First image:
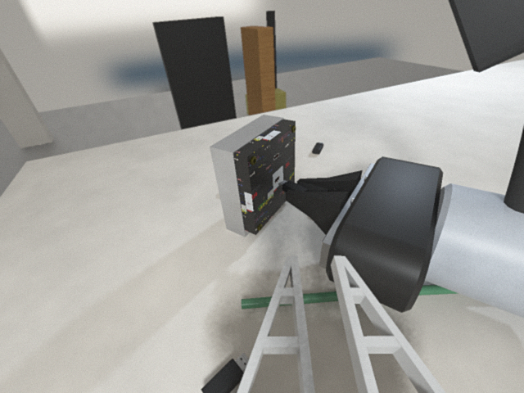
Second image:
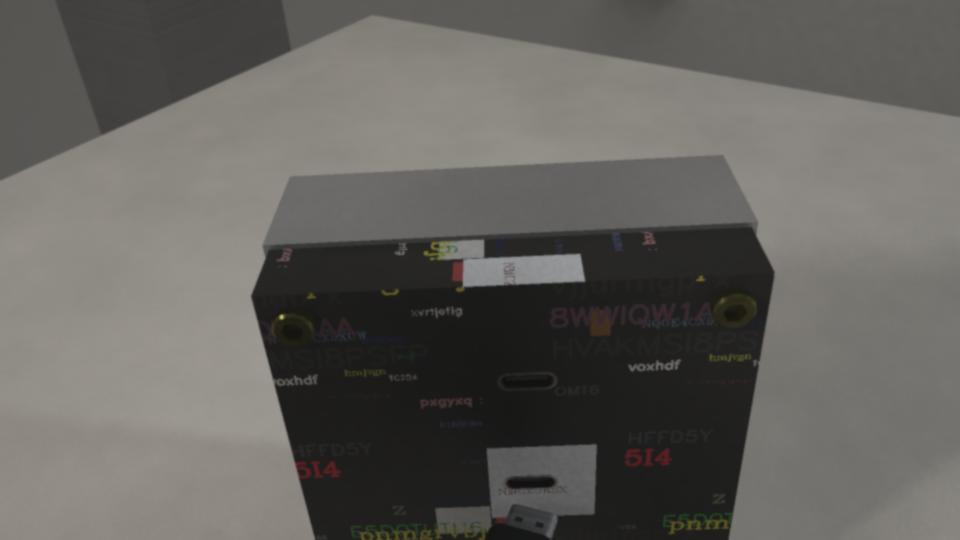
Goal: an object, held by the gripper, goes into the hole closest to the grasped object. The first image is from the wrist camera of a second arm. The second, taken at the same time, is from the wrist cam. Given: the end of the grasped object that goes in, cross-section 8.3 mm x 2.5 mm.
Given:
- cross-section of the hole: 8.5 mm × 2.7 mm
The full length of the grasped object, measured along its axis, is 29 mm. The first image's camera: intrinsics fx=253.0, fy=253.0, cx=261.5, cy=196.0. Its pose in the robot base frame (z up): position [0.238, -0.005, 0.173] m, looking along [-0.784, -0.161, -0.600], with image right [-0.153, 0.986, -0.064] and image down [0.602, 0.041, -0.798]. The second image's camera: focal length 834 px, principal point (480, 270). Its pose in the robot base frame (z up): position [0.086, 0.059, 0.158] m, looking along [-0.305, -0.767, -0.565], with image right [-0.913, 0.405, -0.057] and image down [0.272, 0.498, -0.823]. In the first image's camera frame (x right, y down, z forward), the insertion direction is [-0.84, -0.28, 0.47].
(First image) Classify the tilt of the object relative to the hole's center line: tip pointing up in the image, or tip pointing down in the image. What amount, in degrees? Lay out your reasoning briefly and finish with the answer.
Tip at (281, 182)
10 mm back along its center line: (288, 186)
If it were straight, that would be at (291, 185)
The difference has a component of 1.8 px down in the image
At about 1.12 px/mm, that's 1.8 / 1.12 = 1.6 mm
Its back end leans asin(1.6 / 10) = 9° that way, so its tip points up in the image
=> 9° up
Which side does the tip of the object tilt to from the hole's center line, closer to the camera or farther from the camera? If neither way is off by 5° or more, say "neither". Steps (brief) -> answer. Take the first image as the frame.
If it were straight, the object would be seen about 65° from end-on
It's seen about 49° from end-on
Its back end leans 65 - 49 = 16° closer to the camera, so its tip points farther from the camera
=> Farther
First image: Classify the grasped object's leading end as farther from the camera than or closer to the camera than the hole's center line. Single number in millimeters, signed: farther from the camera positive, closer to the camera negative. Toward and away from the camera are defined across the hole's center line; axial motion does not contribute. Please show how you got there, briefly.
The first image: tip at (281, 182), hole at (277, 179)
The second image: tip at (534, 512), hole at (530, 482)
Let g be the gap along the axis, d the offset away from the first image's camera, and s the offset downward in the first image
s ≈ 1.8 mm
In the first image it looks 4.7 mm out along the axis: 0.9 g + 0.43 d = 4.7
In the second image it looks 0.4 mm across the axis (right is positive): 0.78 d - 0.63 s = 0.4
Solving: g = 4.3 mm, d = 2.0 mm
=> 2.0
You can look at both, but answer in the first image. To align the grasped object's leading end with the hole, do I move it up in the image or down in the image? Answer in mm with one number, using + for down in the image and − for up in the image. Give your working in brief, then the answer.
Tip at (281, 182), hole at (277, 179)
Gap along the axis ≈ 4.2 mm
Pushed straight in, it lands at (277, 181)
Its miss has a component of 2.0 px down in the image
Scale that way ≈ 1.09 px/mm
Offset = 2.0 / 1.09 = 1.8 mm
=> -1.8
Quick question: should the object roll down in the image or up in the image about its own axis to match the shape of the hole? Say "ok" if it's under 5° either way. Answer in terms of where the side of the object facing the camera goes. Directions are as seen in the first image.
ok
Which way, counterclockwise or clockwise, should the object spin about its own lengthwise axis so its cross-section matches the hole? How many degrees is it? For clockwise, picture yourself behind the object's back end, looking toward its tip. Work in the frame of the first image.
2° counterclockwise
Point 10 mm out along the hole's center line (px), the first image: (286, 182)
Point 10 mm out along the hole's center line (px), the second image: (533, 530)
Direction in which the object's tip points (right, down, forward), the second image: [0.33, -0.51, 0.79]
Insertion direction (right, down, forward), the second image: [0.00, -0.57, 0.82]
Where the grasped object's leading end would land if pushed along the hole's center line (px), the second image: (533, 492)
